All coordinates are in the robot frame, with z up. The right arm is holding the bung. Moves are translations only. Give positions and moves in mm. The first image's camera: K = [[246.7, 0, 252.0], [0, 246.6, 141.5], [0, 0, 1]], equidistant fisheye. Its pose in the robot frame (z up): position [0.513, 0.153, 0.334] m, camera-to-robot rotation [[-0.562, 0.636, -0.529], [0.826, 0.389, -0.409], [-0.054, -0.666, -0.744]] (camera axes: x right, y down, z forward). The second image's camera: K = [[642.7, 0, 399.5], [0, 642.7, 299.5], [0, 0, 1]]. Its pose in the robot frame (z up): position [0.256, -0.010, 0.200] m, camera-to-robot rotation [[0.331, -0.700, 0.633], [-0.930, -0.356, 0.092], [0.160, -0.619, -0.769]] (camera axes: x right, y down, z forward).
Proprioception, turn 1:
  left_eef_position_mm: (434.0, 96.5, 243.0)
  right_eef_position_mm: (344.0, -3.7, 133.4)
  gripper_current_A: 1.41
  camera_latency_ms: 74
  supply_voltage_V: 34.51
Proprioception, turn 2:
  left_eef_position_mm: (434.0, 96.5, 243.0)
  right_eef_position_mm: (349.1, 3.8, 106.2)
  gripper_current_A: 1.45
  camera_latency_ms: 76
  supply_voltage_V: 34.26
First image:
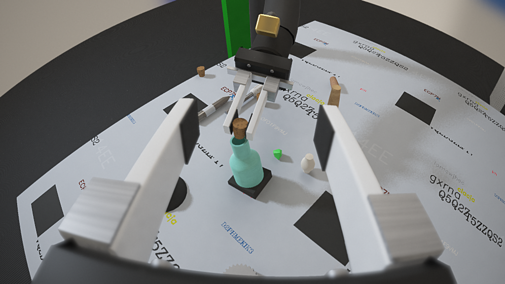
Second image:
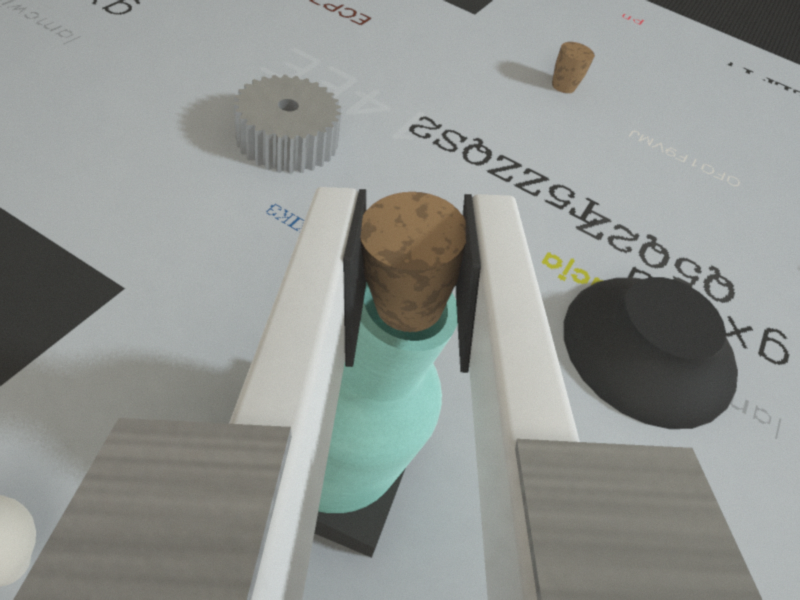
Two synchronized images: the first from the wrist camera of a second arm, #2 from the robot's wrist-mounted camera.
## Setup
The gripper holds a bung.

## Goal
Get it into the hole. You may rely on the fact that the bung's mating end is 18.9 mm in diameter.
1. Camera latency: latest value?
76 ms
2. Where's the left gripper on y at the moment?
96.5
